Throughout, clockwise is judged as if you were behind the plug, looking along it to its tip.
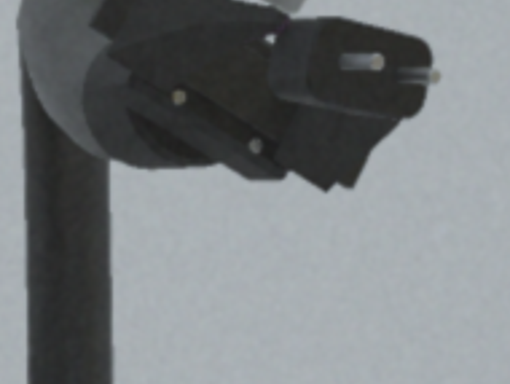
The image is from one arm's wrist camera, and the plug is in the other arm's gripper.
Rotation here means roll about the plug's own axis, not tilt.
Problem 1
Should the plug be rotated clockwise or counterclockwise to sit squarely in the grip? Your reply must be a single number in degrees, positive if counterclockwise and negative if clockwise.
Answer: 19
